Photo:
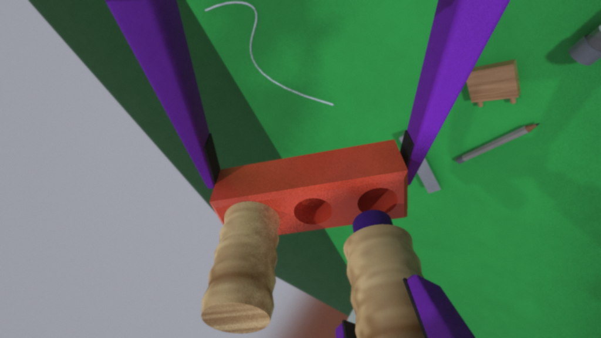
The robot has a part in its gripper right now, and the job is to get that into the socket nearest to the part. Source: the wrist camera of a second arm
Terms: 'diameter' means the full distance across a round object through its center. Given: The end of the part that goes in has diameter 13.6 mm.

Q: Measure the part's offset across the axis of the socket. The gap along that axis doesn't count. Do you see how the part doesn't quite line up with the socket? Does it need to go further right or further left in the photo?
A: It needs to go further right.
